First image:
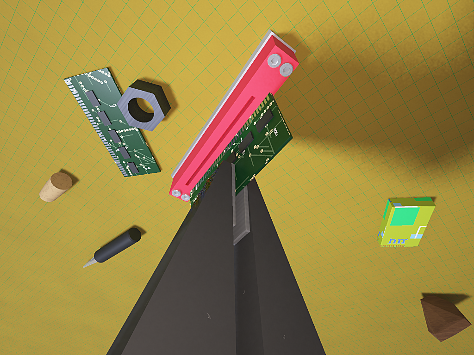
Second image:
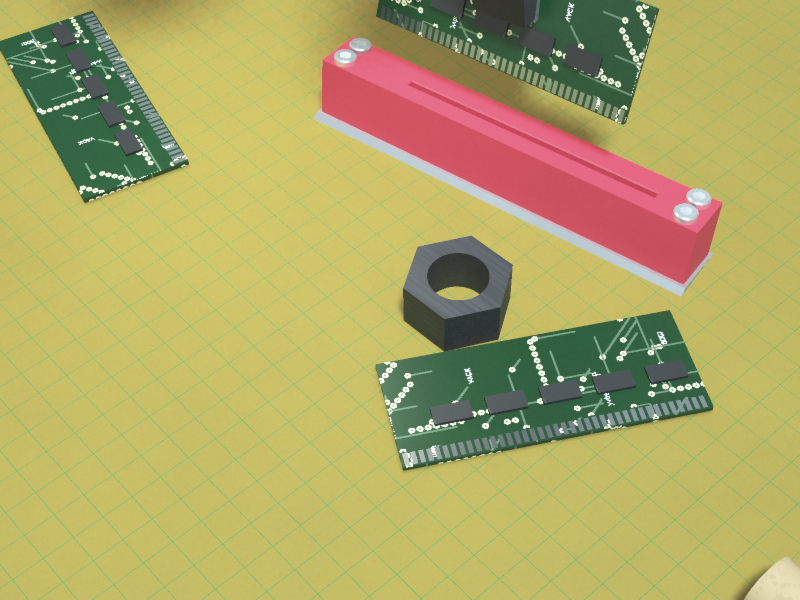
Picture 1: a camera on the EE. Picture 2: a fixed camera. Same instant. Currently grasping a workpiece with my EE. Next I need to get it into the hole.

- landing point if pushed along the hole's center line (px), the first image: x=225, y=133
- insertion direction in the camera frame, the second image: [-0.05, 0.70, 0.71]
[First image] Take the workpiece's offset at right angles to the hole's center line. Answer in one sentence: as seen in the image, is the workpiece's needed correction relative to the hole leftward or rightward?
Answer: Its needed correction is leftward.
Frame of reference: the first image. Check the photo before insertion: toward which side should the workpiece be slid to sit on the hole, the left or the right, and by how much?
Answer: The left, 5.4 mm
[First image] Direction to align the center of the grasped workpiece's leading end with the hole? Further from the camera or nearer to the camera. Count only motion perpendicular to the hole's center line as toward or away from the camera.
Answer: further
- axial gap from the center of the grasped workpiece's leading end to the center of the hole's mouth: 17.5 mm
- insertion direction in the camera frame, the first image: [0.02, -0.68, 0.74]
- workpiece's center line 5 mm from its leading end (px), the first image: x=225, y=156
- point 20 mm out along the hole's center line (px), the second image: x=537, y=77
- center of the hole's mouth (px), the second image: x=528, y=136
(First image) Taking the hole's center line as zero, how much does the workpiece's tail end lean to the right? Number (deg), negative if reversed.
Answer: +11
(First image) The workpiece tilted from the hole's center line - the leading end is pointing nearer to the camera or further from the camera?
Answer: nearer
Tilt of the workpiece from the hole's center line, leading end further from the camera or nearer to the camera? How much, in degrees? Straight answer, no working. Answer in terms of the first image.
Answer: nearer, 5°
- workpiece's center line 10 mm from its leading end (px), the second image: x=503, y=34
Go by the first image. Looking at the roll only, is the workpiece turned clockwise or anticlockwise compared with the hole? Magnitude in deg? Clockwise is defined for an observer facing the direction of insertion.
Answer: 0°
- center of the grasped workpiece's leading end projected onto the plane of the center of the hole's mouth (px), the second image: x=489, y=119
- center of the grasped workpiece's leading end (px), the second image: x=496, y=68
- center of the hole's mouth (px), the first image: x=215, y=147
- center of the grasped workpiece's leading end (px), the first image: x=224, y=150
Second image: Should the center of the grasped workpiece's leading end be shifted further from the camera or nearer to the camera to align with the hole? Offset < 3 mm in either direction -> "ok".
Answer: nearer
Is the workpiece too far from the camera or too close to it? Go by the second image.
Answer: Too far from the camera, by 5.5 mm.
